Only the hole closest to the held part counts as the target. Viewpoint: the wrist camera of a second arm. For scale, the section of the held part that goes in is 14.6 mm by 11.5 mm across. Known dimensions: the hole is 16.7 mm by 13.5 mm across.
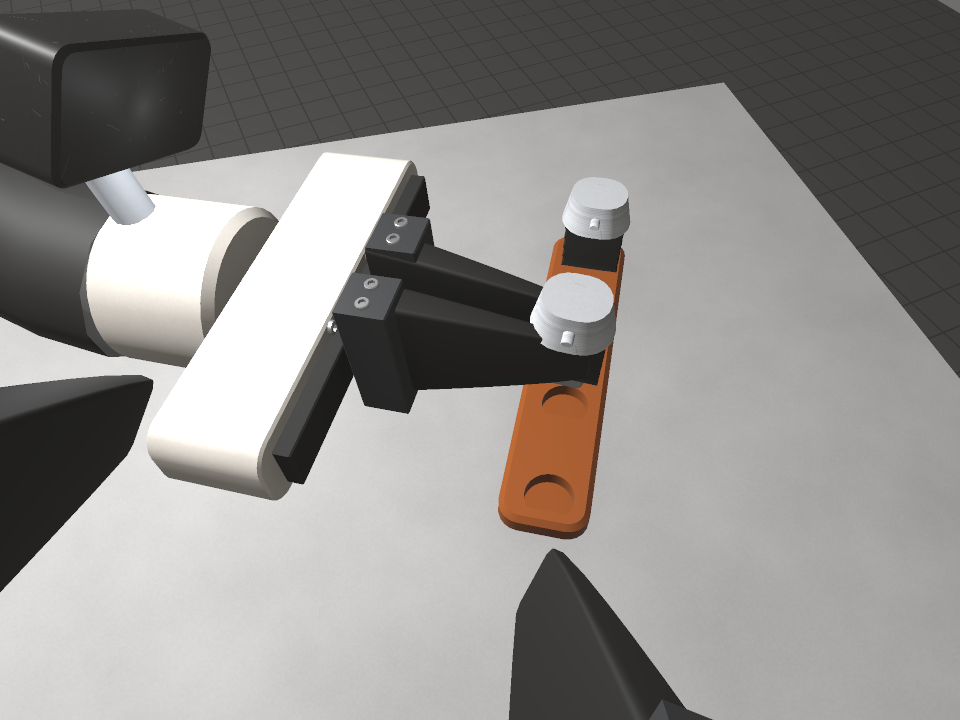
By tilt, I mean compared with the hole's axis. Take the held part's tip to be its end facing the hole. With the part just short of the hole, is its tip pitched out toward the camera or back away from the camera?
Back away from the camera
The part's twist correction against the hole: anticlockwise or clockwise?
The twist correction is anticlockwise.
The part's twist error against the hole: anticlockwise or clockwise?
The twist error is clockwise.
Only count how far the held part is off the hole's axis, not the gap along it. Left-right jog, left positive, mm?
-1.8 mm
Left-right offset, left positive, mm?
1.8 mm
